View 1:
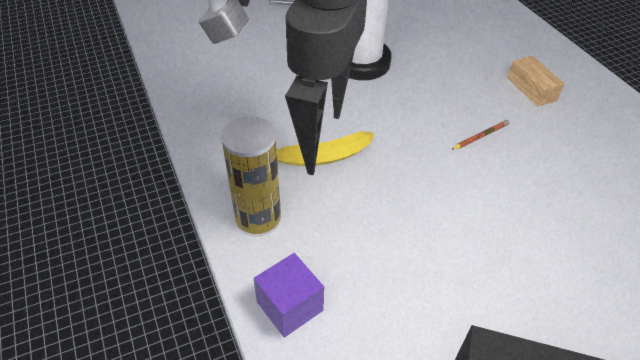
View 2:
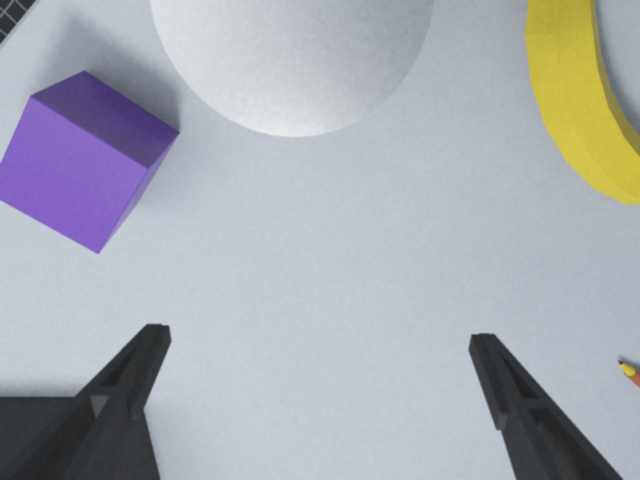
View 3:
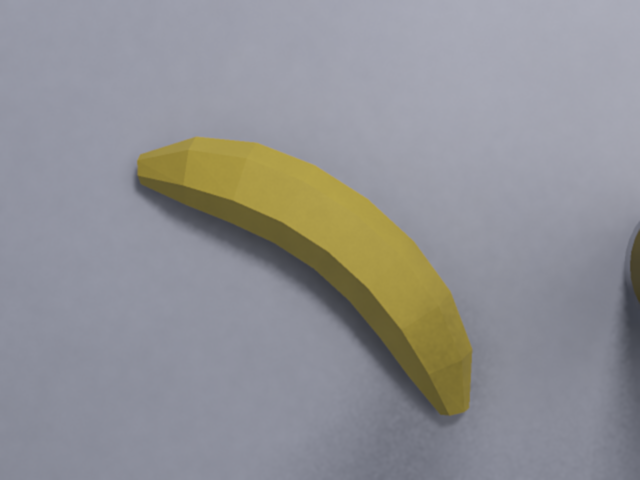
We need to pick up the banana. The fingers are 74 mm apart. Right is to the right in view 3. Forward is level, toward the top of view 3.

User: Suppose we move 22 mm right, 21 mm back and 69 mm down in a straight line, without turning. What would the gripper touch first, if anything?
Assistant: Nothing
